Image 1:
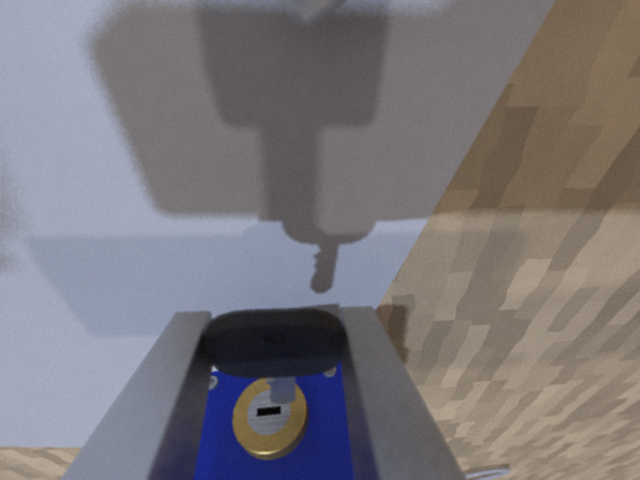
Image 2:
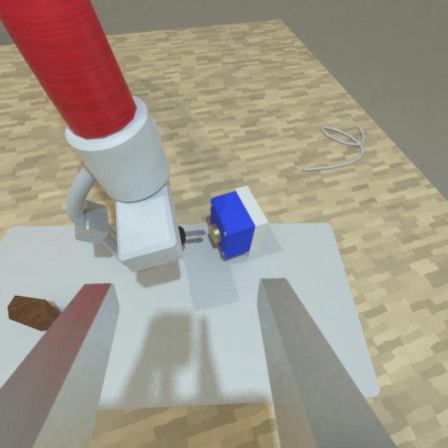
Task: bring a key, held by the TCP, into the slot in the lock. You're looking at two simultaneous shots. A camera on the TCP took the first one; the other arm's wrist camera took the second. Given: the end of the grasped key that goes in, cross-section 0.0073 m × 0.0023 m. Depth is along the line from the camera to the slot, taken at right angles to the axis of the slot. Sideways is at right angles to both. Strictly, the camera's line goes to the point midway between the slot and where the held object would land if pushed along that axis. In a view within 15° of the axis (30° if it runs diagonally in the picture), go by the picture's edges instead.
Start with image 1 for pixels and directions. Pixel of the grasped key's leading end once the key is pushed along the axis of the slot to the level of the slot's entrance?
(287, 409)
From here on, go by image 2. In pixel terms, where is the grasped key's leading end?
(205, 232)
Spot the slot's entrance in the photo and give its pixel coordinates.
(212, 234)
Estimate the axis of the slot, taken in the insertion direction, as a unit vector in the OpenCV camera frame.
[0.92, -0.30, 0.25]
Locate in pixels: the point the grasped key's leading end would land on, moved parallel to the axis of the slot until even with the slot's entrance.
(211, 230)
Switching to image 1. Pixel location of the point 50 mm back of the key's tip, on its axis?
(273, 320)
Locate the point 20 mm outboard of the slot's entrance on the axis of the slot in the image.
(252, 382)
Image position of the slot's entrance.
(268, 411)
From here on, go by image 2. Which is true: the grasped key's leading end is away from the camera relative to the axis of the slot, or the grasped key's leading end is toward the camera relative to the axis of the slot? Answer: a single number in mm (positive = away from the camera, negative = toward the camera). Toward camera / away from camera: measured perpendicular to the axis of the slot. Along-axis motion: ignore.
2.7
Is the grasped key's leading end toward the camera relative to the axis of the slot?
No
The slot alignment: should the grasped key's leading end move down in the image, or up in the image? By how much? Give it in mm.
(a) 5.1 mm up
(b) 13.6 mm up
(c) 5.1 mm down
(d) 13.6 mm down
c
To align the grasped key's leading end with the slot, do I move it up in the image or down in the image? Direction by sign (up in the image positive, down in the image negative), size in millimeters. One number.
-5.1
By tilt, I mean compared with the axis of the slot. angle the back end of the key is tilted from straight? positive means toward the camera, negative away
+2°
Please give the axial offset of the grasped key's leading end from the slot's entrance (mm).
7.4 mm
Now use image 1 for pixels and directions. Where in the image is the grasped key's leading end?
(283, 400)
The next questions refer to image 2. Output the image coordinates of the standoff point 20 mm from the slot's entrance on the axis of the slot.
(197, 239)
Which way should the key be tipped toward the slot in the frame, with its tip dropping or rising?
rising
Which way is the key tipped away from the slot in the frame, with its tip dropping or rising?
dropping
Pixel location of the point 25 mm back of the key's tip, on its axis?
(184, 234)
